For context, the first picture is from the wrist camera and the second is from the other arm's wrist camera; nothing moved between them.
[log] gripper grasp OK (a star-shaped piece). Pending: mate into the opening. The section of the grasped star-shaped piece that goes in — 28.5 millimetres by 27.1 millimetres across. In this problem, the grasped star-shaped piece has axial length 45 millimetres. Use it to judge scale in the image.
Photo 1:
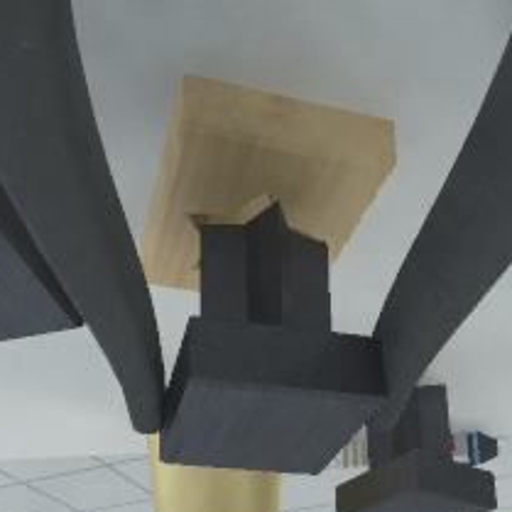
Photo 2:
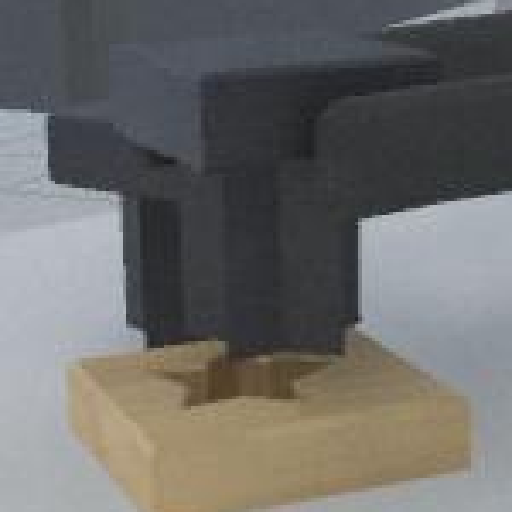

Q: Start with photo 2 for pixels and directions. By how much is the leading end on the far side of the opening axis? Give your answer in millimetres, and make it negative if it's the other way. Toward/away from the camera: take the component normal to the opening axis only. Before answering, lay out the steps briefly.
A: Photo 2: leading end at (276, 335), opening at (240, 376)
Photo 1: leading end at (259, 247), opening at (246, 240)
Let g be the gap along the axis, d the offset away from photo 2's camera, and s the offset to the right in photo 2
s ≈ 5.9 mm
In photo 2 it looks 6.2 mm out along the axis: 0.95 g + 0.33 d = 6.2
In photo 1 it looks 2.8 mm across the axis (right is positive): -0.78 d + 0.63 s = 2.8
Solving: g = 6.1 mm, d = 1.2 mm
Final answer: 1.2
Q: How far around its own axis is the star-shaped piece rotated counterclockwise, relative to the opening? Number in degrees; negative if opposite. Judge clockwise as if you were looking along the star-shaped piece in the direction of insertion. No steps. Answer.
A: 3
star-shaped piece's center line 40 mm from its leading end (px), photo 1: (263, 412)
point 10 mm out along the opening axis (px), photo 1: (247, 278)
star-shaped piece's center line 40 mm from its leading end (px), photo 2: (270, 84)
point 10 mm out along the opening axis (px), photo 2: (238, 315)
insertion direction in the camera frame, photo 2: [0.03, 0.97, 0.22]
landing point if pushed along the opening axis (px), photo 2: (277, 373)
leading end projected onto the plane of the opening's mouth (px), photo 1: (258, 223)
